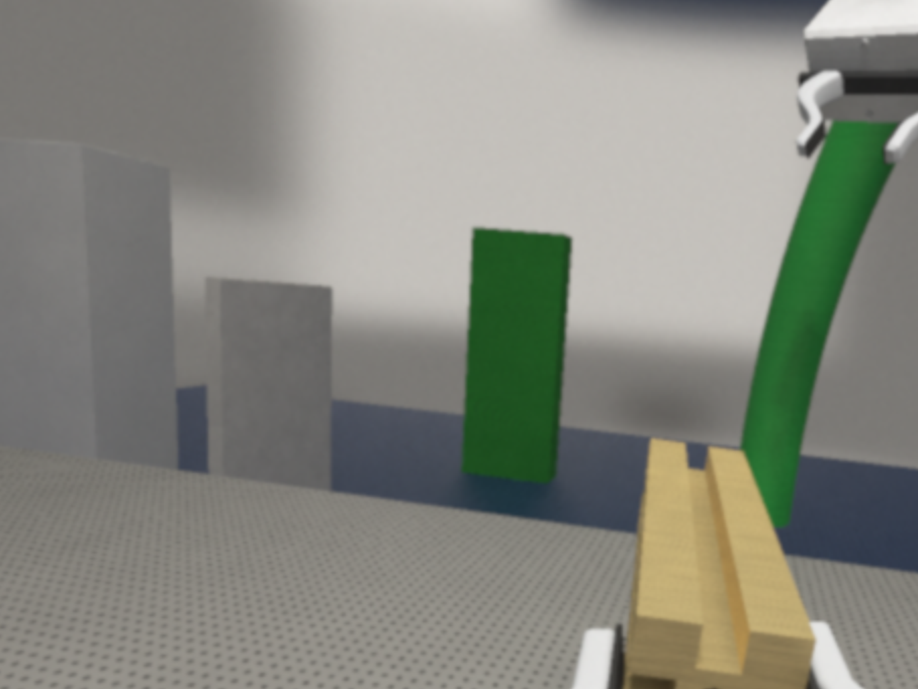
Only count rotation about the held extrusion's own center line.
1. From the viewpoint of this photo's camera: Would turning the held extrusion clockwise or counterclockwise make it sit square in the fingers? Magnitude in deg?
counterclockwise, 11.0°
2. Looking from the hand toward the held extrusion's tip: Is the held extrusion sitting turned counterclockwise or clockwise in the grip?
clockwise
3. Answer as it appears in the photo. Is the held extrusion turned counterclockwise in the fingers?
no
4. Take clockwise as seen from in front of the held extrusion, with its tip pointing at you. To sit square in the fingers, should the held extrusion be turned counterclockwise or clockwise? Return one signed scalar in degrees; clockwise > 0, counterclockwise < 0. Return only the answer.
11.0
